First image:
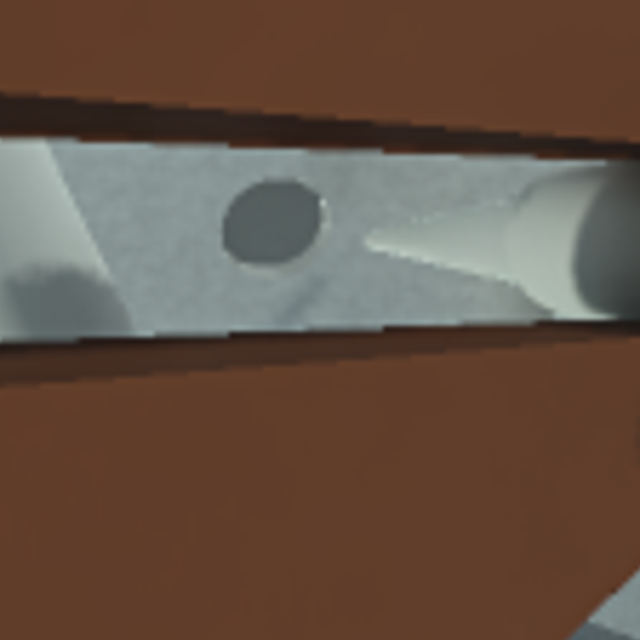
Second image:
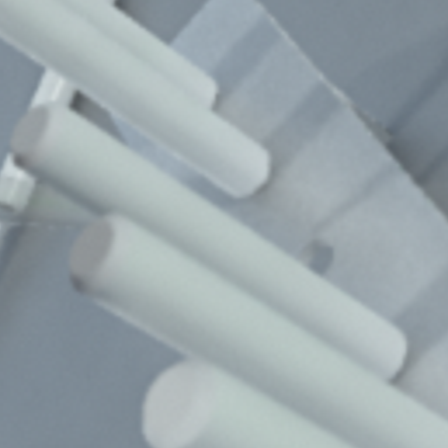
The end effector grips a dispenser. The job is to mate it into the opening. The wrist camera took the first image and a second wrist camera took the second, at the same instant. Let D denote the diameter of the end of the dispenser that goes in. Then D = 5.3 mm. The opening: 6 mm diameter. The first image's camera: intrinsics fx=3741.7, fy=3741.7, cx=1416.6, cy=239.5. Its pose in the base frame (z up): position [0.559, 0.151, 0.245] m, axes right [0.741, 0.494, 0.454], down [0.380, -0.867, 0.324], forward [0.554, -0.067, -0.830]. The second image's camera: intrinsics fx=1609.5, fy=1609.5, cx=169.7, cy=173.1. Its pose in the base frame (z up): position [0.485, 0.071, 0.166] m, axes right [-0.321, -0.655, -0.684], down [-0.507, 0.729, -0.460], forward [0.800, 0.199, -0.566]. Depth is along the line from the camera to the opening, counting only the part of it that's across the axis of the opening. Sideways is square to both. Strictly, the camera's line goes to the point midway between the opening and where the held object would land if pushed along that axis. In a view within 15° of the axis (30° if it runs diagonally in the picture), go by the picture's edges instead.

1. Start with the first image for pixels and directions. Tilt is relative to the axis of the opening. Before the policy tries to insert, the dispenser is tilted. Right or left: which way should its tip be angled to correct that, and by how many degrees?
Right, 4 degrees

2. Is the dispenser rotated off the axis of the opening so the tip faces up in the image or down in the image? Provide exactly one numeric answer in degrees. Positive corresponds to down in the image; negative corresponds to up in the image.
19

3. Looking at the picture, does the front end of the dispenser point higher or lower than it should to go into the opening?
lower

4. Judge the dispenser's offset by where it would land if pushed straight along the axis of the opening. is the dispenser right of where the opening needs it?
yes

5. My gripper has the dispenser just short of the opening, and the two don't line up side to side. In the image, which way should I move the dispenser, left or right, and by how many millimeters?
Left, 5 mm
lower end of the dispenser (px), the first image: (373, 240)
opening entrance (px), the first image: (276, 229)
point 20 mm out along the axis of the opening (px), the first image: (353, 351)
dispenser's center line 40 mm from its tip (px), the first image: (578, 240)
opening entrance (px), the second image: (314, 260)
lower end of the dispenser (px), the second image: (265, 243)
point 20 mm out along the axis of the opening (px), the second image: (202, 184)
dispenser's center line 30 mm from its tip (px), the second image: (55, 208)
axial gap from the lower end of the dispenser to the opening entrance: 4 mm
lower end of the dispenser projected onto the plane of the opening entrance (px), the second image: (288, 258)
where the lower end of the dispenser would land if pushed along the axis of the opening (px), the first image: (356, 215)

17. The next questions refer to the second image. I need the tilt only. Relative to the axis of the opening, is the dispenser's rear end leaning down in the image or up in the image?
down

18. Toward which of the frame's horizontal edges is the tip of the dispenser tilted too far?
Toward the top edge
